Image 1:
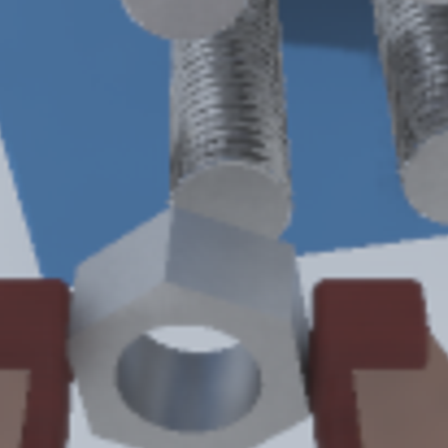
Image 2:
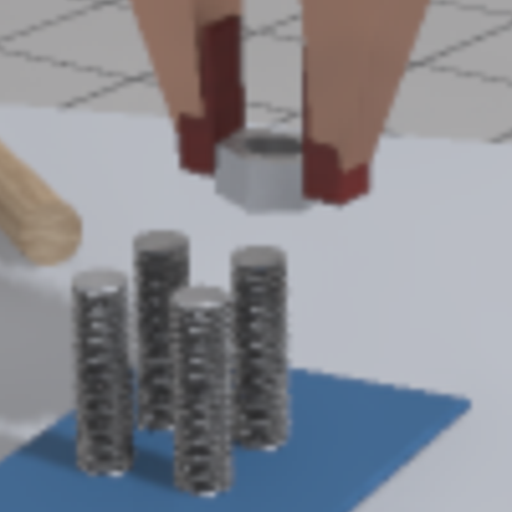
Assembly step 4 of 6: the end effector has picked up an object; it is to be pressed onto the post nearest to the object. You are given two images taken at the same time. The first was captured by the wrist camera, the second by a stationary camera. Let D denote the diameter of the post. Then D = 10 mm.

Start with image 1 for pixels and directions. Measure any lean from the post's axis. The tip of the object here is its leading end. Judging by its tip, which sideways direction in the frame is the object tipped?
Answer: Right
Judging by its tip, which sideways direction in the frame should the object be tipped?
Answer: Left
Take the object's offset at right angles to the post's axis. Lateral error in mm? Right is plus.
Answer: -3 mm
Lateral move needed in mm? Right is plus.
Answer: 3 mm
